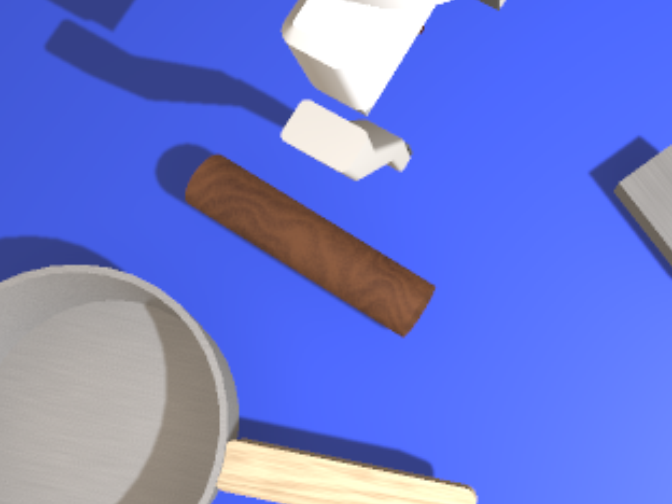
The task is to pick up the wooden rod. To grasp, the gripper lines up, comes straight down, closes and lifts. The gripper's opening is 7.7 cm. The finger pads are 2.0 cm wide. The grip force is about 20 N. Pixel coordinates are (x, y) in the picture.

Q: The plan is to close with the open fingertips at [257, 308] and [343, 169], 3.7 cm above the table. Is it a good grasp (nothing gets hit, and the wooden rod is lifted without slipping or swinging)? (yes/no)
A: no
